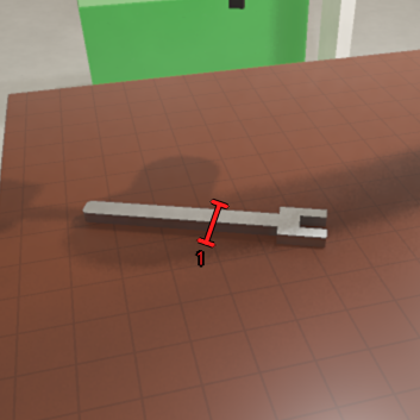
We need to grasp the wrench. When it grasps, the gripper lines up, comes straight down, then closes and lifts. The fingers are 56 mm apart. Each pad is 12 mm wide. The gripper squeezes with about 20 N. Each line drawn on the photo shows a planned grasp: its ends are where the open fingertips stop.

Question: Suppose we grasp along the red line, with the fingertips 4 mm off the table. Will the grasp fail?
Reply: No
